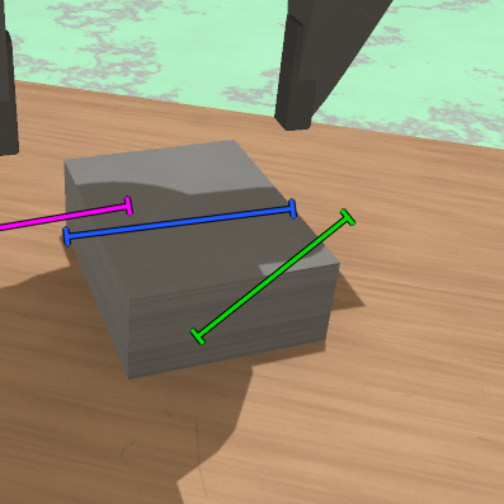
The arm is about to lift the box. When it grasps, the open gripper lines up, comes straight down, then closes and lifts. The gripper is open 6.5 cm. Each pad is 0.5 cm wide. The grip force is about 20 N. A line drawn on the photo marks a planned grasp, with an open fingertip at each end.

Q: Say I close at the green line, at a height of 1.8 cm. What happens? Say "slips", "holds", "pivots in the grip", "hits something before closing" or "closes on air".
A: slips
